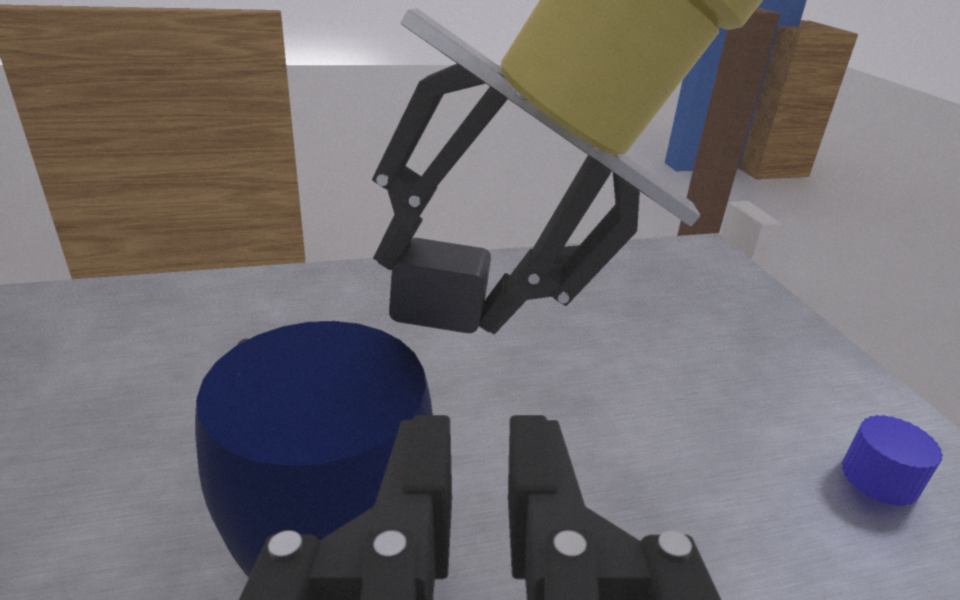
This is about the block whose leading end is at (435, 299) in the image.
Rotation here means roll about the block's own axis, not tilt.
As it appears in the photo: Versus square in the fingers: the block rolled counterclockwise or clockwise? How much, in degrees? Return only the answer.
counterclockwise, 26 deg

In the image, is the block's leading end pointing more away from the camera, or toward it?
toward

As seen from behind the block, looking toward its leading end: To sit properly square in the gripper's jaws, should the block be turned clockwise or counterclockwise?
counterclockwise
